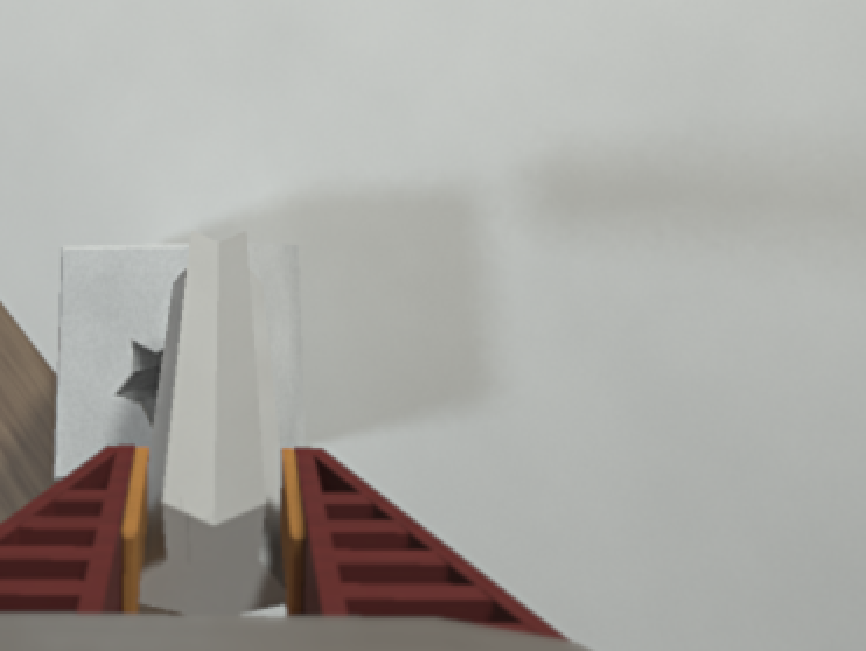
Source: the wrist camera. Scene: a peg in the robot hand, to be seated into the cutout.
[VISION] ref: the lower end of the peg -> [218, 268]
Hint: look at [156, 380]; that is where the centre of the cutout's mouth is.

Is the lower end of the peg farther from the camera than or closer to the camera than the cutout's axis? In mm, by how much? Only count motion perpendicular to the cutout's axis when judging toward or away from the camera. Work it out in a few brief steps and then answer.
Tip at [218, 268], cutout at [156, 380]
Gap along the axis ≈ 14.0 mm
Pushed straight in, it lands at [239, 267]
Its miss has a component of 98.6 px closer to the camera
Scale that way ≈ 4.69 px/mm
Offset = 98.6 / 4.69 = 21.0 mm
So: Closer, 21.0 mm

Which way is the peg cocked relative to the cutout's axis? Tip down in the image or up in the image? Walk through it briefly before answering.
Tip at [218, 268]
50 mm back along its center line: [216, 382]
If it were straight, that would be at [115, 271]
The difference has a component of 127.0 px down in the image
At about 7.31 px/mm, that's 127.0 / 7.31 = 17.4 mm
Its tail end leans asin(17.4 / 50) = 20° that way, so its tip points up in the image
So: Up

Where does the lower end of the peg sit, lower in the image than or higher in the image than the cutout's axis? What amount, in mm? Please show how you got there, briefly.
Tip at [218, 268], cutout at [156, 380]
Gap along the axis ≈ 14.0 mm
Pushed straight in, it lands at [239, 267]
Its miss has a component of 96.9 px up in the image
Scale that way ≈ 5.29 px/mm
Offset = 96.9 / 5.29 = 18.3 mm
So: Higher, 18.3 mm

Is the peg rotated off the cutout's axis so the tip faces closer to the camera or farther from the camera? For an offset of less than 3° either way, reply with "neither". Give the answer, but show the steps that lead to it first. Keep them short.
Tip at [218, 268]
50 mm back along its center line: [216, 382]
If it were straight, that would be at [115, 271]
The difference has a component of 74.1 px closer to the camera
At about 6.44 px/mm, that's 74.1 / 6.44 = 11.5 mm
Its tail end leans asin(11.5 / 50) = 13° that way, so its tip points farther from the camera
So: Farther

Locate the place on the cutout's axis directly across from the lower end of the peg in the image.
[129, 388]
